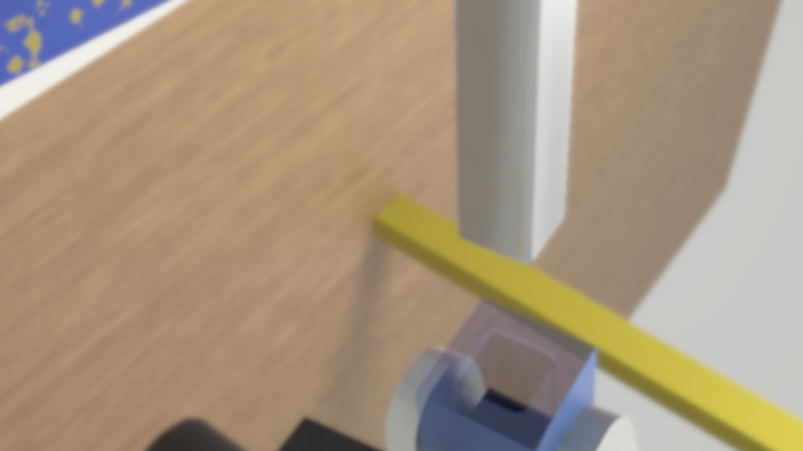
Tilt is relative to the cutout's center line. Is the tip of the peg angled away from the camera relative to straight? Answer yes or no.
no

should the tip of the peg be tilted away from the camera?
yes

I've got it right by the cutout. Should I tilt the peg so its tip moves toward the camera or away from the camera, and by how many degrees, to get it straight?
Tip away from the camera, 3°

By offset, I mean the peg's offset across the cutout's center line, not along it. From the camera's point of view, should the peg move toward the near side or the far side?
Toward the far side.

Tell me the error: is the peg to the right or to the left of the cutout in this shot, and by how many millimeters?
To the right, 1.3 millimeters

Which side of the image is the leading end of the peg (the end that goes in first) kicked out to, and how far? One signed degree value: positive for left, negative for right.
2°

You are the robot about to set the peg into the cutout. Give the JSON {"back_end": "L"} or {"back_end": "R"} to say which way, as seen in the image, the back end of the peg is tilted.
{"back_end": "R"}

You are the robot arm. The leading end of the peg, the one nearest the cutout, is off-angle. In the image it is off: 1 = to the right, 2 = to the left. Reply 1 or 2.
2
